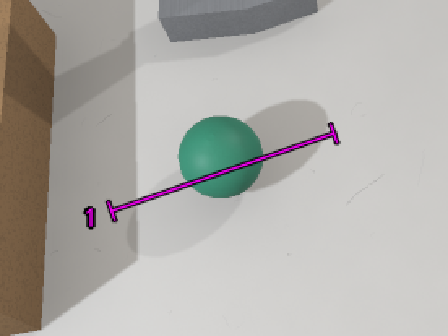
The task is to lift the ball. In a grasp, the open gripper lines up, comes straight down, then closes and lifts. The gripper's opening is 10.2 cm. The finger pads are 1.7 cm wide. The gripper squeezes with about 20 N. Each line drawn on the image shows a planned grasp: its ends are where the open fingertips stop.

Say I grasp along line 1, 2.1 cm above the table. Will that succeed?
Yes
